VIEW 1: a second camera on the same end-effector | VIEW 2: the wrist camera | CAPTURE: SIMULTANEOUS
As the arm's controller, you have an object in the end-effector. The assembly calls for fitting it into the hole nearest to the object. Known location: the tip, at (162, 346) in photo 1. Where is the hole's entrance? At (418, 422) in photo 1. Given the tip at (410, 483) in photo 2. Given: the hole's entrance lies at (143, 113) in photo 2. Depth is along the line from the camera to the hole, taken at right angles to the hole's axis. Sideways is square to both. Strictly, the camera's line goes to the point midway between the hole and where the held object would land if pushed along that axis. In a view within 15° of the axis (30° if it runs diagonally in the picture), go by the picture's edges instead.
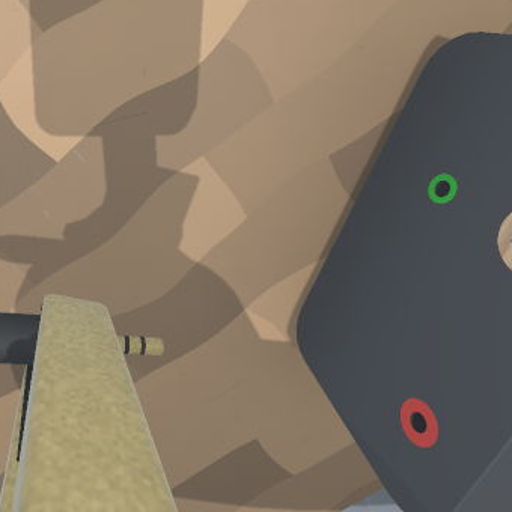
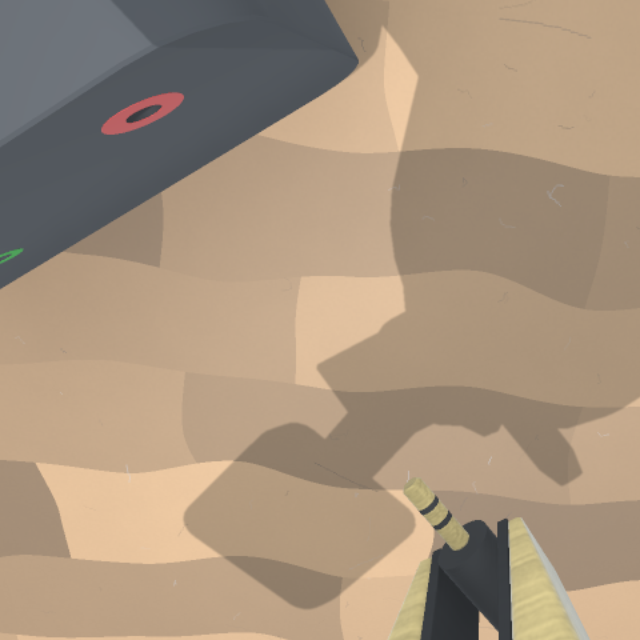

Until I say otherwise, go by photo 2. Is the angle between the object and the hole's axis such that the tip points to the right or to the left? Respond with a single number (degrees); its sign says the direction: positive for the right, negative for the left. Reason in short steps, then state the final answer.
Tip at (410, 483)
20 mm back along its center line: (483, 568)
If it were straight, that would be at (472, 570)
The difference has a component of 10.2 px to the right
At about 6.24 px/mm, that's 10.2 / 6.24 = 1.6 mm
Its tail end leans asin(1.6 / 20) = 5° that way, so its tip points to the left
So: -5

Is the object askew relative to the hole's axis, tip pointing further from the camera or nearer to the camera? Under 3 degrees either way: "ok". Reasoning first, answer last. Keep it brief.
Tip at (410, 483)
20 mm back along its center line: (483, 568)
If it were straight, that would be at (472, 570)
The difference has a component of 6.6 px nearer to the camera
At about 3.67 px/mm, that's 6.6 / 3.67 = 1.8 mm
Its tail end leans asin(1.8 / 20) = 5° that way, so its tip points further from the camera
So: Further

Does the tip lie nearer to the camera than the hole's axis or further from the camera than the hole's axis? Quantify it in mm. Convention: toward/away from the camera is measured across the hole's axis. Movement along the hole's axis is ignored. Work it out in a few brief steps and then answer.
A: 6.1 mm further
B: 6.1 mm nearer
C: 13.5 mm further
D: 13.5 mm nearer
Photo 2: tip at (410, 483), hole at (143, 113)
Photo 1: tip at (162, 346), hole at (418, 422)
Let g be the gap along the axis, d the offset away from photo 2's camera, and s the offset to the right in photo 2
s ≈ 0.1 mm
In photo 2 it looks 59.9 mm out along the axis: 0.97 g + 0.24 d = 59.9
In photo 1 it looks -5.7 mm across the axis (down is positive): -0.94 d + 0.33 s = -5.7
Solving: g = 60.2 mm, d = 6.1 mm
So: A

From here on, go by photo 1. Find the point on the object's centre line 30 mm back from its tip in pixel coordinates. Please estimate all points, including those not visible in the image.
(24, 338)

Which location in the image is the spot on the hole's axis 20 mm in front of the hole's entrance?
(337, 407)

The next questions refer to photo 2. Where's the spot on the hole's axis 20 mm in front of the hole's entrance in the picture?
(252, 264)

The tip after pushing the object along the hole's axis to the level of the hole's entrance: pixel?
(153, 124)

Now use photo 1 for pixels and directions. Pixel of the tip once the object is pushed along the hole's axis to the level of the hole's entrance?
(406, 392)
